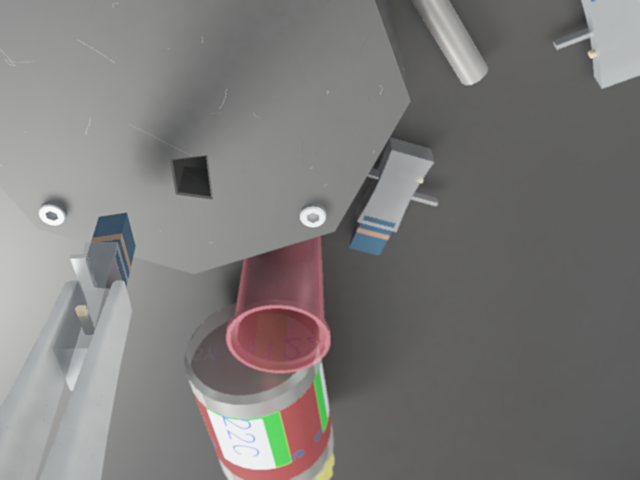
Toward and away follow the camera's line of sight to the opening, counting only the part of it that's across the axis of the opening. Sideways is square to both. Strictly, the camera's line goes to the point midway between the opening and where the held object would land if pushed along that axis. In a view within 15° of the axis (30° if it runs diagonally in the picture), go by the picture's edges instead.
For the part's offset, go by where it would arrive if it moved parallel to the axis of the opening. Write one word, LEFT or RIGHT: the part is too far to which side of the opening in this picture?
LEFT
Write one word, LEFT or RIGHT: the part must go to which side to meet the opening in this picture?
RIGHT
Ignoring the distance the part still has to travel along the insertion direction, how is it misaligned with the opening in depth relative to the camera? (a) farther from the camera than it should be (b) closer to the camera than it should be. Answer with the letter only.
a
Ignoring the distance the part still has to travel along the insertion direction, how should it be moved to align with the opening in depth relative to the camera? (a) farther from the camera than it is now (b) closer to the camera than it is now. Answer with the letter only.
b
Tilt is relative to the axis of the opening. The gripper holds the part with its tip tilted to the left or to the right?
The tip is tilted to the left.
